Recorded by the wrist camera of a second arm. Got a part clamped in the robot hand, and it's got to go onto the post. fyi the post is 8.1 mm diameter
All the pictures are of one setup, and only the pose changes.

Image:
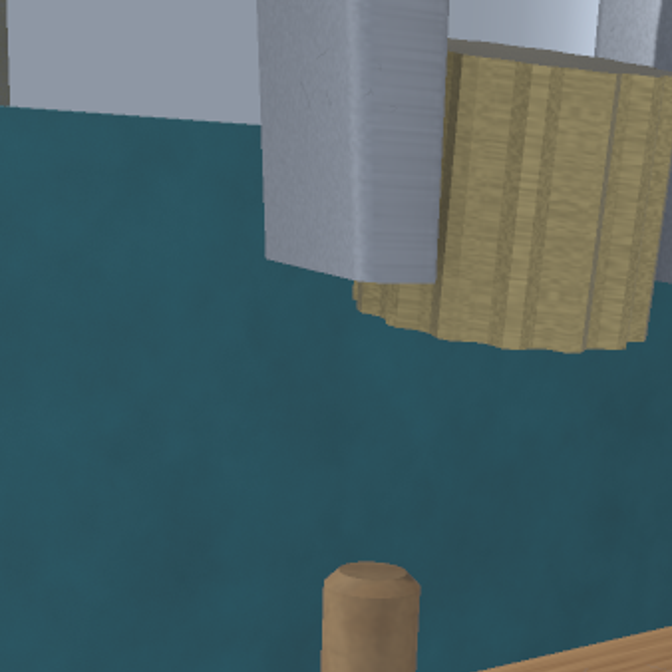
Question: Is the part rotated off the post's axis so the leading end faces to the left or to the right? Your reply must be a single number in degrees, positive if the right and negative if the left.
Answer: -2
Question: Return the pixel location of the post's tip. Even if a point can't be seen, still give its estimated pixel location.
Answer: (372, 570)

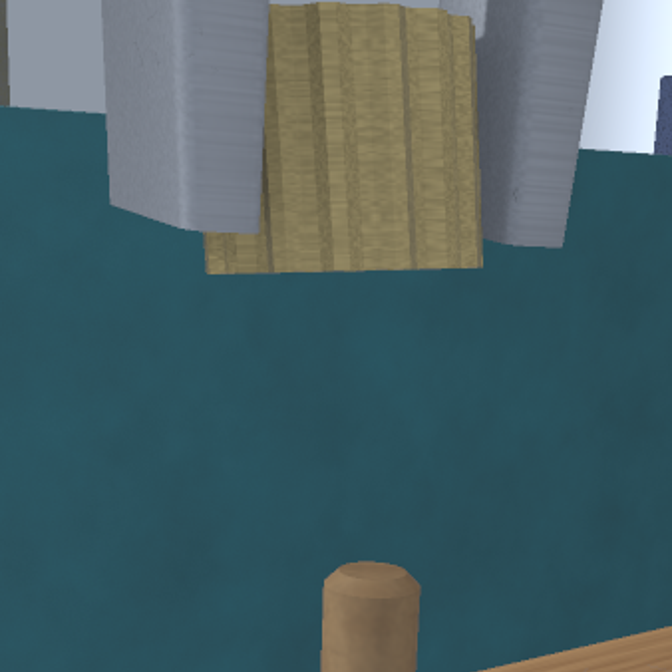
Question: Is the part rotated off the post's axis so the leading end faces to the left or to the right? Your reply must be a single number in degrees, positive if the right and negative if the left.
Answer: 5
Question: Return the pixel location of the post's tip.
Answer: (372, 570)

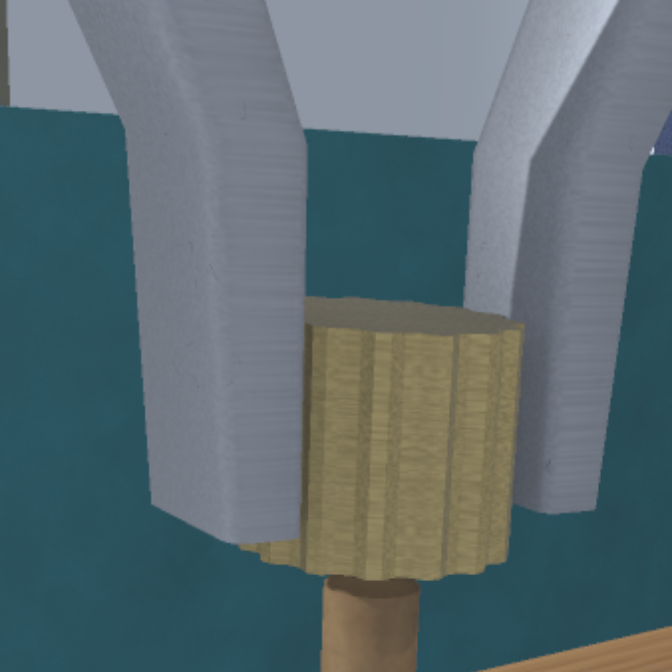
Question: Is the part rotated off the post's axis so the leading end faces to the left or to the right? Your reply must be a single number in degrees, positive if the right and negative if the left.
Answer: 0
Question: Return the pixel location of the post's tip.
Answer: (372, 570)

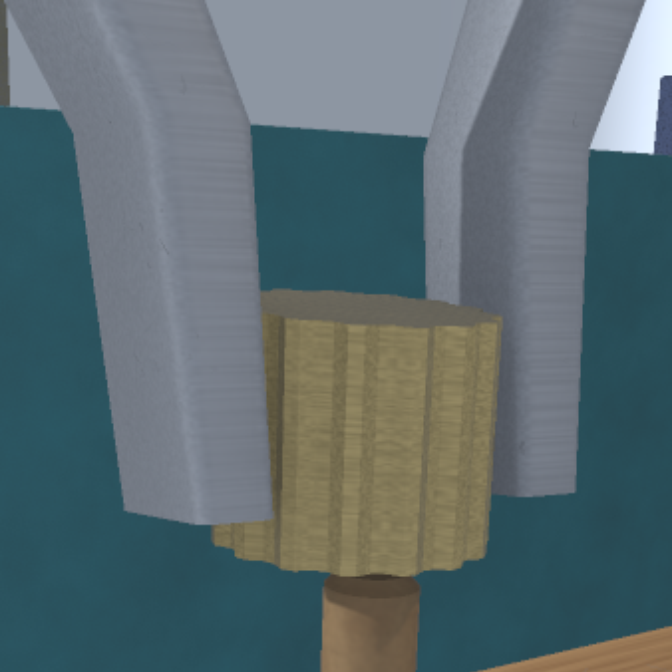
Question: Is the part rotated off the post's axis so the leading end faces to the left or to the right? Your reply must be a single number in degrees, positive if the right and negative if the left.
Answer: 0
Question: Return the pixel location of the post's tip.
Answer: (372, 570)

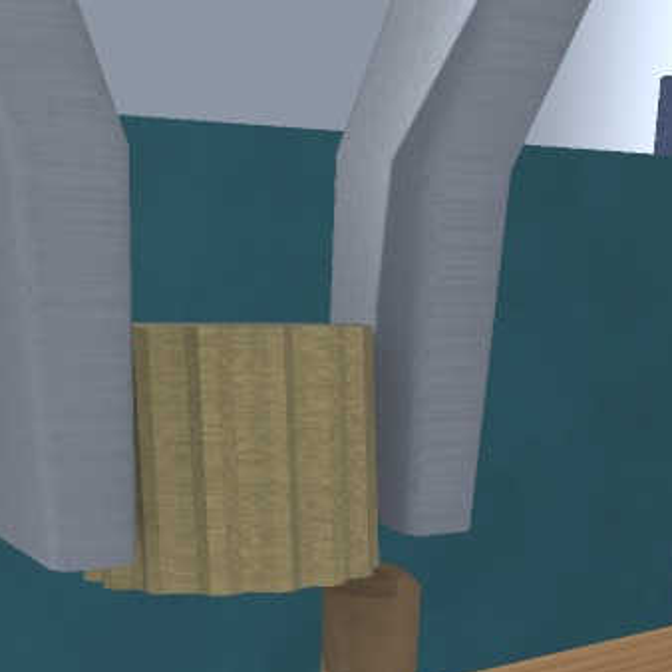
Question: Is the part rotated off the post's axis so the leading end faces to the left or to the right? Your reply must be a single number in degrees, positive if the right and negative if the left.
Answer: 4
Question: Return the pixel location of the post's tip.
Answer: (372, 570)

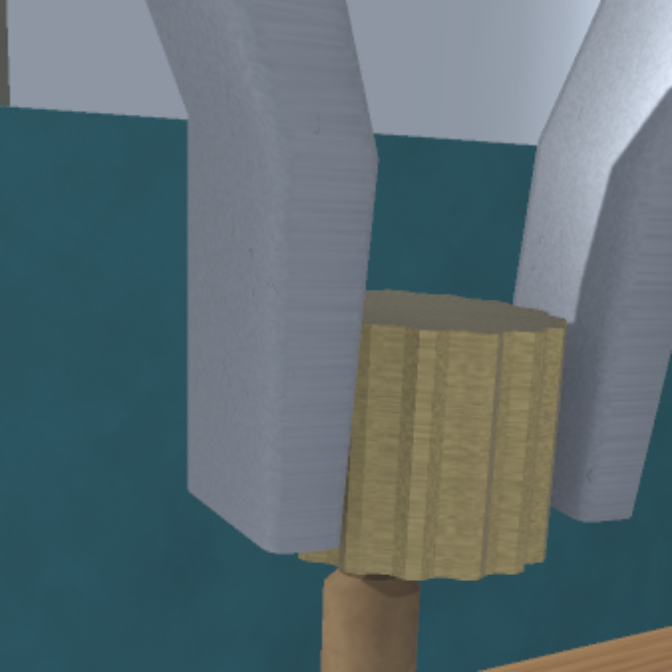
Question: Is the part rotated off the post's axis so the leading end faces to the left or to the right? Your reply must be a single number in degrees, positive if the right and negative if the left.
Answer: -1
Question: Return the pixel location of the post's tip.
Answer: (372, 570)

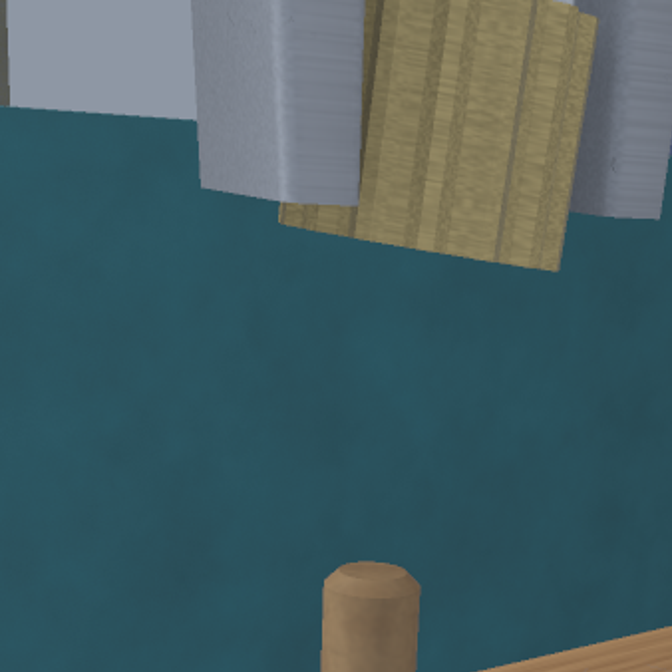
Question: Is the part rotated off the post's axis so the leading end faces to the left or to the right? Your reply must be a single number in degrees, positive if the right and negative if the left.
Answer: -5
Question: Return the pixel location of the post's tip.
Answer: (372, 570)

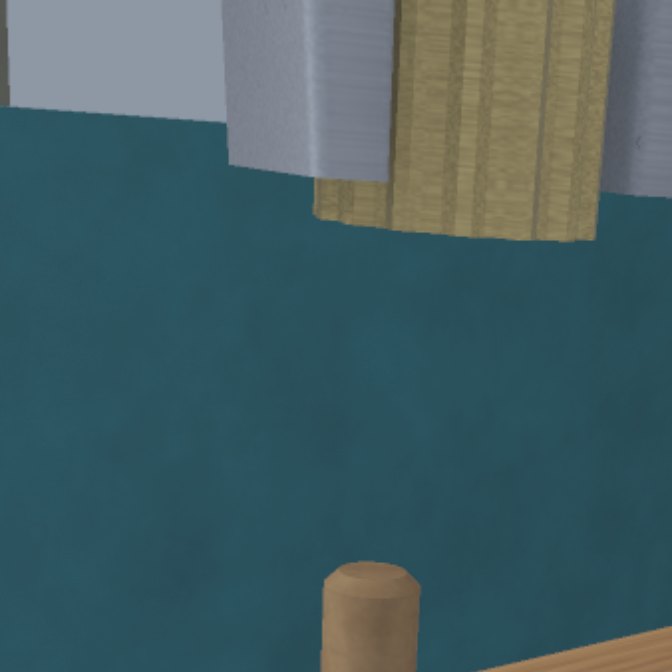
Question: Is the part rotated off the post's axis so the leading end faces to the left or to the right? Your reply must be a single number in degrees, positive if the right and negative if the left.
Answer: 0
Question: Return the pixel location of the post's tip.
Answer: (372, 570)
